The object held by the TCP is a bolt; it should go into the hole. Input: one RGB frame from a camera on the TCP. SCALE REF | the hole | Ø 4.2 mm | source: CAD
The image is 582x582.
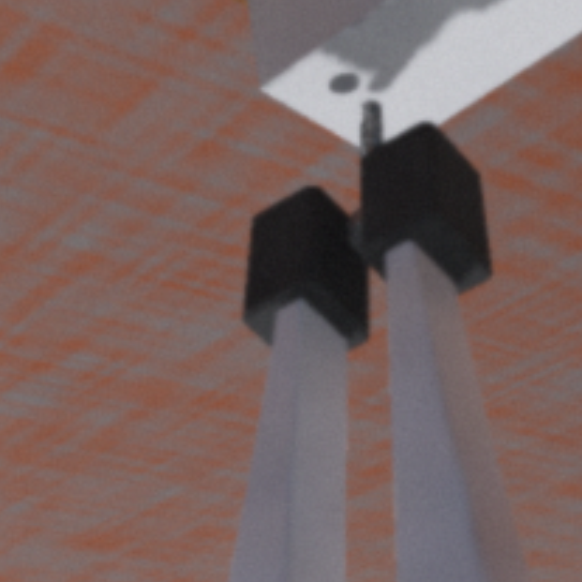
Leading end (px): (371, 108)
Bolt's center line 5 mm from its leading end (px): (371, 134)
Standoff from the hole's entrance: 2.4 mm
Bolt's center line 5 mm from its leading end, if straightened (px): (378, 140)
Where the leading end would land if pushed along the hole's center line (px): (367, 93)
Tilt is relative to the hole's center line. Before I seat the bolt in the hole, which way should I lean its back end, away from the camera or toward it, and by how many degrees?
Away from the camera, by 14.3 degrees.
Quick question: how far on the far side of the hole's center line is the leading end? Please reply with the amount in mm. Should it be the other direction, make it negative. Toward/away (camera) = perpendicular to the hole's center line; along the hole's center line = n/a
2.9
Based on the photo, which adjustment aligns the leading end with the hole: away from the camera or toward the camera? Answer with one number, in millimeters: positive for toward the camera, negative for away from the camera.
2.9
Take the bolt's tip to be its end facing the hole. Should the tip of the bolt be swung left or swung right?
It should be swung left.
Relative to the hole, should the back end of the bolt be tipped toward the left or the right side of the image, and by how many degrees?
Toward the right side, 7.7 degrees
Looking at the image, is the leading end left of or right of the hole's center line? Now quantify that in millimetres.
Right, 2.5 mm
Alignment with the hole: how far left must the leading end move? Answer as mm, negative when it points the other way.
2.5
